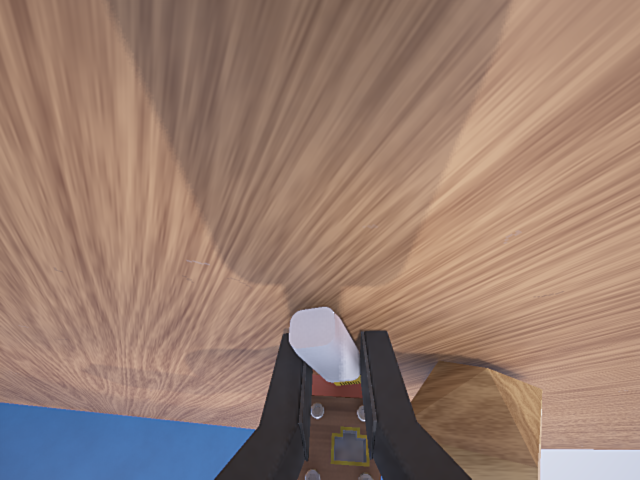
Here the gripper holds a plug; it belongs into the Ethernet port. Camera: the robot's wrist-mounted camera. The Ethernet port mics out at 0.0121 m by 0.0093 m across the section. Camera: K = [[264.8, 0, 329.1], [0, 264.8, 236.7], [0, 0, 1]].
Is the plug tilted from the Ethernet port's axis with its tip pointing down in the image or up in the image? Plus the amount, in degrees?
1° down
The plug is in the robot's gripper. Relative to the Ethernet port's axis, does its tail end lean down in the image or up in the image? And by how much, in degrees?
1° up
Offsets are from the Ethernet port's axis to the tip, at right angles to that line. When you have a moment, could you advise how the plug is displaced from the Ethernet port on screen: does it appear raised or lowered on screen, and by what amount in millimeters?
Raised, 22.5 mm
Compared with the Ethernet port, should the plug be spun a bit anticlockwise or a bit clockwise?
clockwise
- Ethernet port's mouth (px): [350, 449]
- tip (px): [350, 375]
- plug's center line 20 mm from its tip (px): [338, 359]
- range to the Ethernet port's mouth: 12.9 cm
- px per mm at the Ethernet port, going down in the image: 3.4
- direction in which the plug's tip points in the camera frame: [0.27, 0.64, 0.72]
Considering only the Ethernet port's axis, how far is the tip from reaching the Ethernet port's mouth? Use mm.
Hard to tell from nearly end-on: roughly 9 to 22 mm. A look from the side would help.
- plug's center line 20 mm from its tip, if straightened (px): [352, 360]
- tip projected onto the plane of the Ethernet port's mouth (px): [349, 382]
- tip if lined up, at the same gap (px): [351, 447]
